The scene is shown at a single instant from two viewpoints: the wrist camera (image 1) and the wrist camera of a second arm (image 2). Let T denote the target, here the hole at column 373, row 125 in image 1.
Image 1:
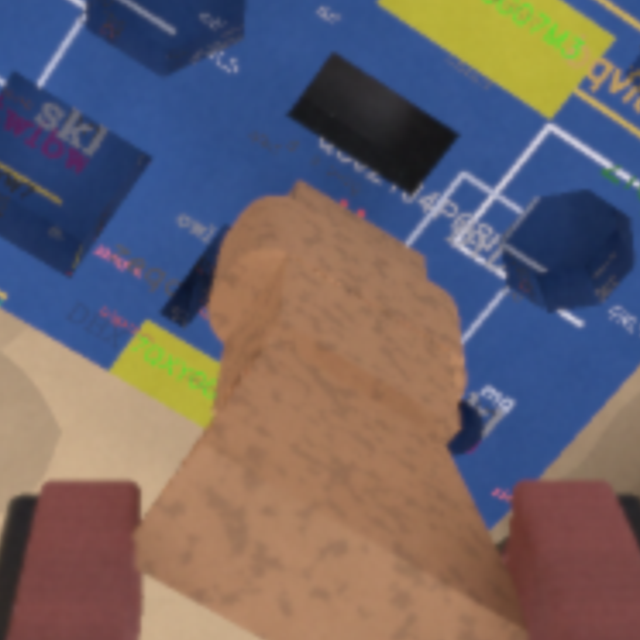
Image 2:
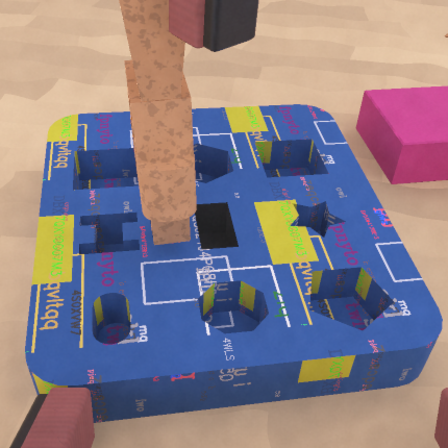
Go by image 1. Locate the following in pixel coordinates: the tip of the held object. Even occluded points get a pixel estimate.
(340, 244)

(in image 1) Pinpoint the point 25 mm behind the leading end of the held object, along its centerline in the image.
(338, 331)

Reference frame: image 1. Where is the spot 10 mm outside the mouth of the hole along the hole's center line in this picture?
(377, 150)

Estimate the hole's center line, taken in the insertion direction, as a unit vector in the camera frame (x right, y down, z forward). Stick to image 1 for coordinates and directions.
[0.04, -0.37, 0.93]

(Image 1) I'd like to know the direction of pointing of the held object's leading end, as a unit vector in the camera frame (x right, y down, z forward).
[0.09, -0.38, 0.92]

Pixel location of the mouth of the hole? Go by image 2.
(215, 224)

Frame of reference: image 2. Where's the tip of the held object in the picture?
(168, 221)

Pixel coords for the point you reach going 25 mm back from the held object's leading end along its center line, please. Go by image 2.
(162, 149)

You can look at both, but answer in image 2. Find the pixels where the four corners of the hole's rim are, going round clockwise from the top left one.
(193, 204), (227, 202), (238, 246), (201, 249)

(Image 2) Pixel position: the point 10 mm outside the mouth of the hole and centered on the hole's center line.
(216, 200)

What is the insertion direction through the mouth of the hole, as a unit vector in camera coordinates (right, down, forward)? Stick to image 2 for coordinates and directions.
[-0.04, 0.71, 0.70]

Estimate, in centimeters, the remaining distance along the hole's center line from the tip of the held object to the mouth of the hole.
0.68 cm

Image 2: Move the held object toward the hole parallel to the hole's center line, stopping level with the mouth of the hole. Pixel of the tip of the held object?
(168, 238)

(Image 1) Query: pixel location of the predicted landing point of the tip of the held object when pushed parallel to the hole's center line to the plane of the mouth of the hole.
(339, 224)

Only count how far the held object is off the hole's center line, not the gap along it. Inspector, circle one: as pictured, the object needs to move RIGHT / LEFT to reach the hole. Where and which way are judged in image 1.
Right

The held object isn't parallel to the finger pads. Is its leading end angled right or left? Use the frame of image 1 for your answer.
right

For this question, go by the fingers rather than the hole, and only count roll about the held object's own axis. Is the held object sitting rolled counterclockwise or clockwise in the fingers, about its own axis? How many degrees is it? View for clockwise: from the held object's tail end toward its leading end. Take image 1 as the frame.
32° clockwise

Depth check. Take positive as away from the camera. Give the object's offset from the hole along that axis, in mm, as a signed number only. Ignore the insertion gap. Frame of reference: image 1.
+14.5

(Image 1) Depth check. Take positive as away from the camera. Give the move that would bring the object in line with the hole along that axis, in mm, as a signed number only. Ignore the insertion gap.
-14.5

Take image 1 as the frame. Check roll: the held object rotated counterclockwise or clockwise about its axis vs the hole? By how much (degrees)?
2° counterclockwise
